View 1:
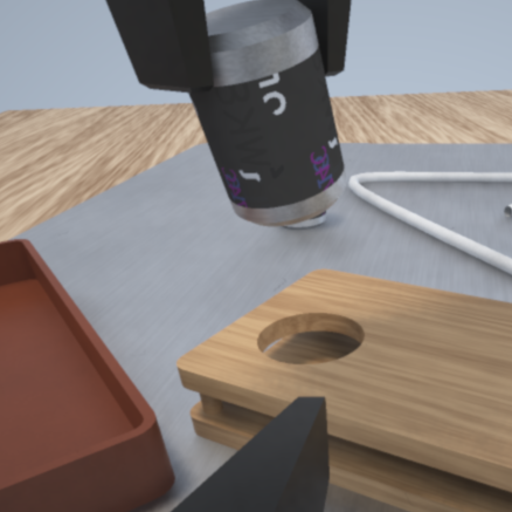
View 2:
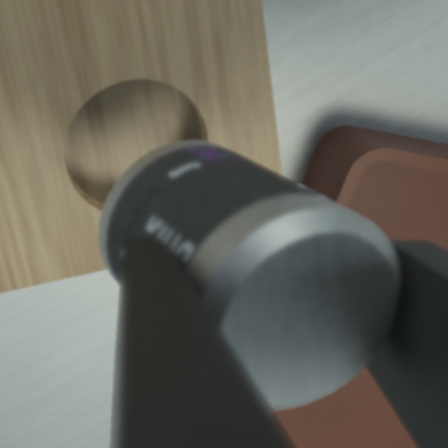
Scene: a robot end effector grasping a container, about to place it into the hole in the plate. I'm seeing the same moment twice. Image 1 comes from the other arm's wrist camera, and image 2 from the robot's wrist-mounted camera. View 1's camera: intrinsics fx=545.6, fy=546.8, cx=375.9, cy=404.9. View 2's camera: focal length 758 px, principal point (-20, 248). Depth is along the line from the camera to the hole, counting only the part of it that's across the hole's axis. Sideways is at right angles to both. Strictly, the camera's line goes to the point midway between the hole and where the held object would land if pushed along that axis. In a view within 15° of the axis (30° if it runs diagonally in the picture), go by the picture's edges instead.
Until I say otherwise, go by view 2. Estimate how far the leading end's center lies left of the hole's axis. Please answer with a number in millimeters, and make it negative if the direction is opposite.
-0.2
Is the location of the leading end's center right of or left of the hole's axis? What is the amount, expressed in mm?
0.2 mm right
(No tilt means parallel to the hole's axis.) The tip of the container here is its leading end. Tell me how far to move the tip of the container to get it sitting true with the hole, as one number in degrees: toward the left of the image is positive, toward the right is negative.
-12.9°
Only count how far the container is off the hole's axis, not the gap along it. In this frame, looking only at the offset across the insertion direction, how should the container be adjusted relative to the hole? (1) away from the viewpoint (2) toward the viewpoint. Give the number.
2
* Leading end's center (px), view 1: (292, 200)
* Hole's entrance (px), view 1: (311, 336)
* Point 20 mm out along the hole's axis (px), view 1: (303, 261)
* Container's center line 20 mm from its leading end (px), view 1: (263, 103)
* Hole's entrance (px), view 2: (135, 150)
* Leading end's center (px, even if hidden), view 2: (173, 219)
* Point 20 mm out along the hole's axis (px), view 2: (153, 184)
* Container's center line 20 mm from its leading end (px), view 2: (242, 271)
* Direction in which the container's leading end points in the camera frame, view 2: [-0.21, -0.37, 0.91]
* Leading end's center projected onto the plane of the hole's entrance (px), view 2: (139, 155)
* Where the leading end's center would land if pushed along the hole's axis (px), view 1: (306, 336)
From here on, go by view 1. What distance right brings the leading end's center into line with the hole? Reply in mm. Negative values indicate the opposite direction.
+1.1
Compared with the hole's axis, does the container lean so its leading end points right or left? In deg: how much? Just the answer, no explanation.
10.1° right
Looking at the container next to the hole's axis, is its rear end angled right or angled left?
Left
